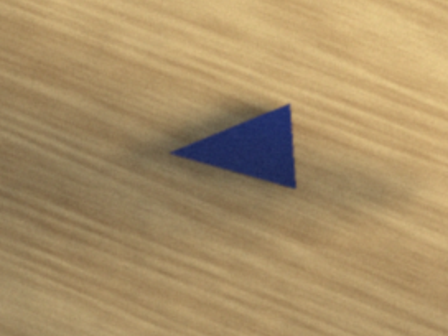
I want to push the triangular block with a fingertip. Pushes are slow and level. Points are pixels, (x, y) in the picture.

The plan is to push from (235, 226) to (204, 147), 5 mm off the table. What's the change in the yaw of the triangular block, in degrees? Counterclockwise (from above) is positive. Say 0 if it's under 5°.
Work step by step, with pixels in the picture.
In the picture, it goes mostly up.
The center of mass is at (251, 149).
The push's line passes left of the center of mass.
Pushing up, left of the center of mass, turns it clockwise.
Answer: -28
